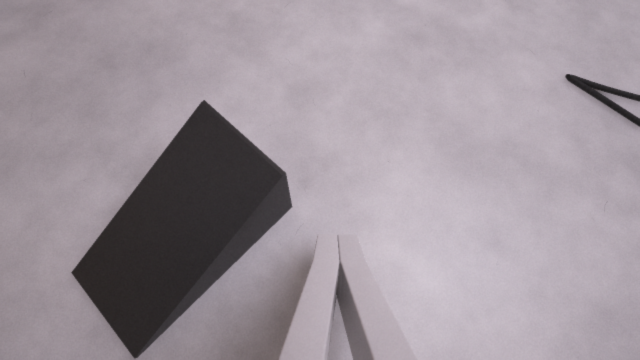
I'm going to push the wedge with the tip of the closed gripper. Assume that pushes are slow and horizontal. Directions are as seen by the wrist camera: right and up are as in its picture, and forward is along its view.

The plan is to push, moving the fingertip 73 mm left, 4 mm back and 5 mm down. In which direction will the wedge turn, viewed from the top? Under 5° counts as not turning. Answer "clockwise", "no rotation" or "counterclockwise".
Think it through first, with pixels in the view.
The push goes from [336, 253] to [189, 266].
In the view, it goes mostly left.
The center of mass is at [202, 210].
The push's line passes below the center of mass.
Pushing left, below the center of mass, turns it clockwise.
Answer: clockwise
